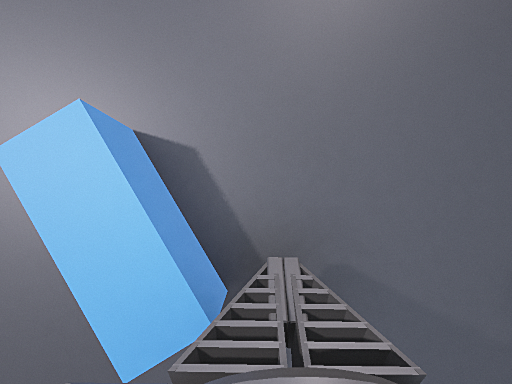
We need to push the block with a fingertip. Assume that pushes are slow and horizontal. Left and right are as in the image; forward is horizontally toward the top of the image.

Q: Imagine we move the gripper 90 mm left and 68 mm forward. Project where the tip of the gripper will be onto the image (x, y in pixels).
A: (73, 112)

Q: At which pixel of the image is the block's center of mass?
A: (128, 232)

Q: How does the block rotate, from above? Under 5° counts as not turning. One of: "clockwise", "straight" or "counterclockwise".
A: counterclockwise

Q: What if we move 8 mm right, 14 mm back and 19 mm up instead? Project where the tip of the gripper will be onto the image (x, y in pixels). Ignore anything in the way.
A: (308, 324)
